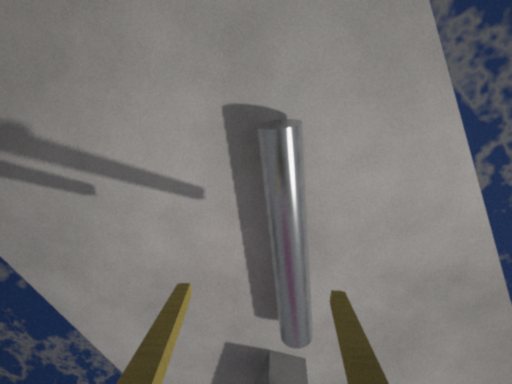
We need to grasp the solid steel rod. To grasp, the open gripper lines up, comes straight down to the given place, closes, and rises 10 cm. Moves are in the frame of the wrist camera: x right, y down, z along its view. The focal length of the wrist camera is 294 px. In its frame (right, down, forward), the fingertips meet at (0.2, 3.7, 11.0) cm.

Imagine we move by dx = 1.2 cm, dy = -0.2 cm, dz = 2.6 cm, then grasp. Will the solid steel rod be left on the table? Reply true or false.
true
